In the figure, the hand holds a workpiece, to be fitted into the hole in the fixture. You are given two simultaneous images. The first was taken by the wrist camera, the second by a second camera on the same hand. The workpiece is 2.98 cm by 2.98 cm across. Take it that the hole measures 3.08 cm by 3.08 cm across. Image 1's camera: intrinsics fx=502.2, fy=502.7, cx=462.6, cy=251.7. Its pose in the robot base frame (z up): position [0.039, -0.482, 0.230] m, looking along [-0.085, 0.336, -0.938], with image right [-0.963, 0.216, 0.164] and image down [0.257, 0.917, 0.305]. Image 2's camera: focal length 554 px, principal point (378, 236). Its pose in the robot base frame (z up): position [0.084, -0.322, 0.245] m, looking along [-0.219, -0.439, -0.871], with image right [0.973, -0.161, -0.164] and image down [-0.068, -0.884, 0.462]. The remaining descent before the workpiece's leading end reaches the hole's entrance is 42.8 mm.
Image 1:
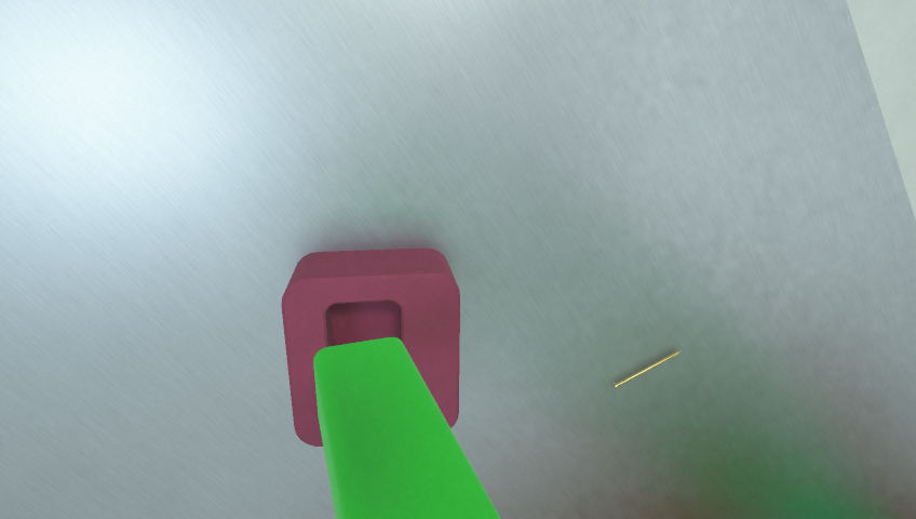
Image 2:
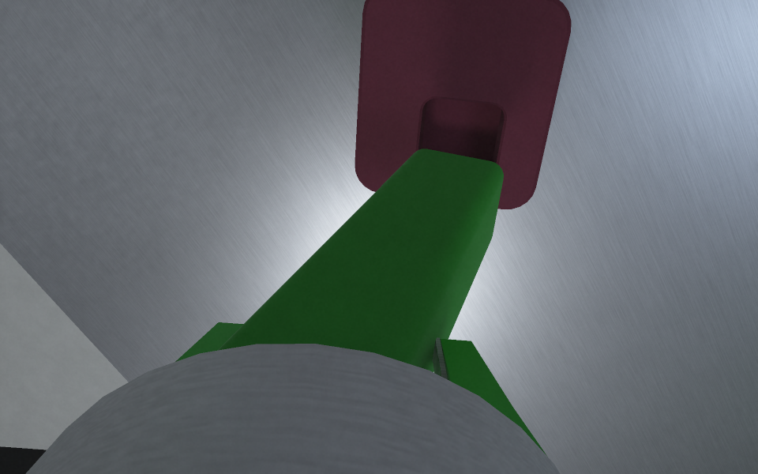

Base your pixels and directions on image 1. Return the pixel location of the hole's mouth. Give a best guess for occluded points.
(364, 336)
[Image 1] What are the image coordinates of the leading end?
(361, 381)
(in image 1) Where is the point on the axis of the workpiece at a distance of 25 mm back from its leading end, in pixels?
(376, 425)
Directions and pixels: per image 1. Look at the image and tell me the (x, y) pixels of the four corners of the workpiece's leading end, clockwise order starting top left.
(312, 349), (403, 334), (405, 410), (319, 428)
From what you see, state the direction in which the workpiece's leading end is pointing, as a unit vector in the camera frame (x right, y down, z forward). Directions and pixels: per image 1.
[-0.36, -0.29, 0.89]
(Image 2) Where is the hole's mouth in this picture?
(459, 141)
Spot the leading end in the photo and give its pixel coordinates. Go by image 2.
(452, 198)
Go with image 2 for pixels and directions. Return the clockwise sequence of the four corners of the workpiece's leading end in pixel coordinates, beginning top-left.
(412, 146), (506, 164), (490, 249), (404, 228)
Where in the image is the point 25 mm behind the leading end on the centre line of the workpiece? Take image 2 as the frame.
(430, 231)
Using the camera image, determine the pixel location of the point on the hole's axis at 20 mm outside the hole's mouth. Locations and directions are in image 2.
(457, 159)
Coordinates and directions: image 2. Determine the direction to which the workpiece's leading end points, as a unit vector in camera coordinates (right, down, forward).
[0.36, -0.43, 0.83]
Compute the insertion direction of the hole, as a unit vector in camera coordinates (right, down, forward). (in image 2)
[0.16, -0.46, 0.87]
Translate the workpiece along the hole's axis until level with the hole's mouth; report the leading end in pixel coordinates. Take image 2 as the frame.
(457, 154)
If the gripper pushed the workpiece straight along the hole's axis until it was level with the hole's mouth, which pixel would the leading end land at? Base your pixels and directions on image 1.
(364, 325)
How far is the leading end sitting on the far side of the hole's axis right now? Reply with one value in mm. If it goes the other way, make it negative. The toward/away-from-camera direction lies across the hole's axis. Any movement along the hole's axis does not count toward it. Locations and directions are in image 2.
5.2
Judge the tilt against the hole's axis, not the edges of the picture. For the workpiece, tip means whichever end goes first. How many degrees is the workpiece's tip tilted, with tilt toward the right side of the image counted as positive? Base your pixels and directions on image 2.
11°
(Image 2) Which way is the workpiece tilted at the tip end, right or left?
Right
